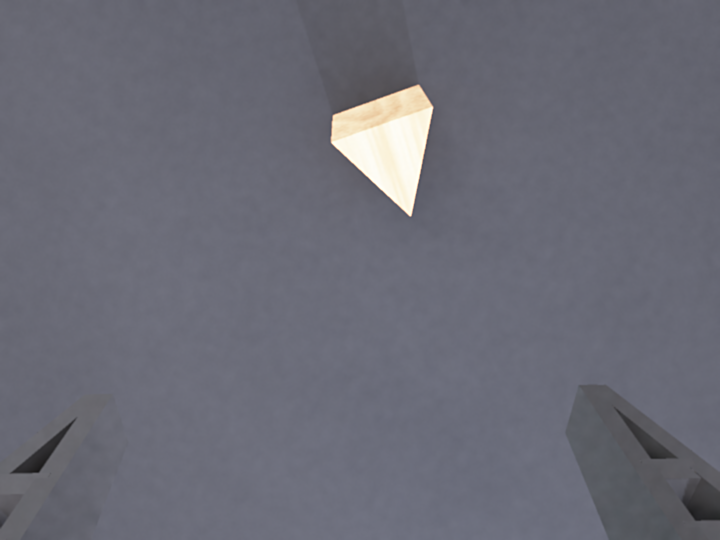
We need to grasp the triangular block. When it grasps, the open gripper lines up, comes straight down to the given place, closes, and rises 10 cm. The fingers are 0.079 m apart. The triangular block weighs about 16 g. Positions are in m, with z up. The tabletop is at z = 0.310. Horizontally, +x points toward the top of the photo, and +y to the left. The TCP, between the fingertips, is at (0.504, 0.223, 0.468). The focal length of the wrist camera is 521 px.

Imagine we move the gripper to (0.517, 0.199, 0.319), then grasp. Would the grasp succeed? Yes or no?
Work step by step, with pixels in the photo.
Open fingertips: (307, 121) and (499, 120)
Their height above the table: 0.009 m
Way in: clear.
The fingers overlap it by 0.030 m from their tips.
Width at the pads: 0.035 m
Once gripped, the pads press on it about 5° from head-on.
Weight: about 16 g
Center of mass: (387, 141), 0.008 m horizontally from the middle of where it's gripped
The pads can hold that.
Answer: Yes
